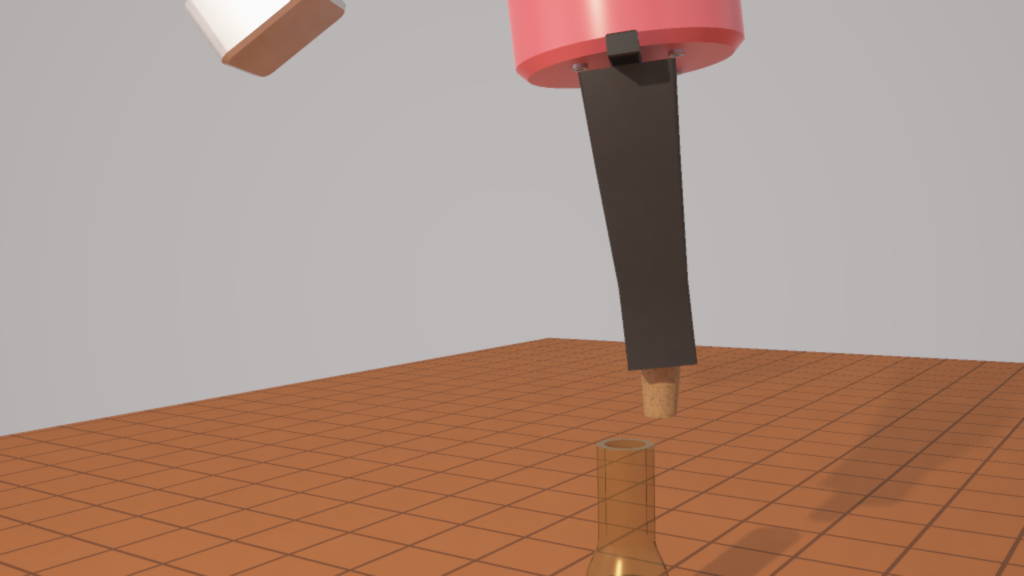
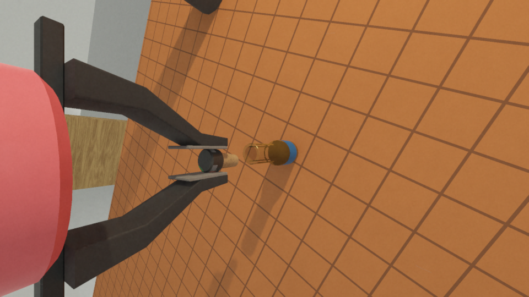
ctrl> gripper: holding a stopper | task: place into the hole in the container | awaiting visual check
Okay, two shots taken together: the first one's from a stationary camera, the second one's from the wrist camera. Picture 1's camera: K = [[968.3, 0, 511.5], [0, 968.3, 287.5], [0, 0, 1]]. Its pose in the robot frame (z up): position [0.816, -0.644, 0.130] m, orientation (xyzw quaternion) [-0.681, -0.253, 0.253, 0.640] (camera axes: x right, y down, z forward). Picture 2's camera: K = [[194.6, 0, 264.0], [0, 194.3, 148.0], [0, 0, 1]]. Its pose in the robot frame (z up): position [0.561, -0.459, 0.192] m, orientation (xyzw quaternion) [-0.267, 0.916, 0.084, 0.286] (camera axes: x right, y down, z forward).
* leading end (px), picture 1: x=660, y=414
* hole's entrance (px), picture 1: x=625, y=444
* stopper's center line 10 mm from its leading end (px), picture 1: x=660, y=382
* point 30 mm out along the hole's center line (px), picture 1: x=623, y=347
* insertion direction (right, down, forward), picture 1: [0.02, 1.00, 0.05]
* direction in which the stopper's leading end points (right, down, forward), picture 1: [0.02, 0.99, 0.10]
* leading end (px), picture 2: x=234, y=160
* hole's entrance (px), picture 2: x=250, y=153
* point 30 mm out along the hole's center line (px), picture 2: x=223, y=154
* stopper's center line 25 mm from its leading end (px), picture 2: x=209, y=160
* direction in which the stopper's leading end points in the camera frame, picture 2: [0.58, 0.05, 0.81]
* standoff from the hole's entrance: 8.3 mm
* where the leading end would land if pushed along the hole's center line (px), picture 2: x=240, y=160
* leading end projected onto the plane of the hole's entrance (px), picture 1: x=660, y=440

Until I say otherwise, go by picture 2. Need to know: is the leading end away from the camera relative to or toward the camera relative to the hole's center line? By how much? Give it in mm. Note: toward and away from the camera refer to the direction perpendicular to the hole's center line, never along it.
away, 11.1 mm

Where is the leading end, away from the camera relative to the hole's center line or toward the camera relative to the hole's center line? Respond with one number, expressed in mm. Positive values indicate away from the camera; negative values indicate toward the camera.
11.1
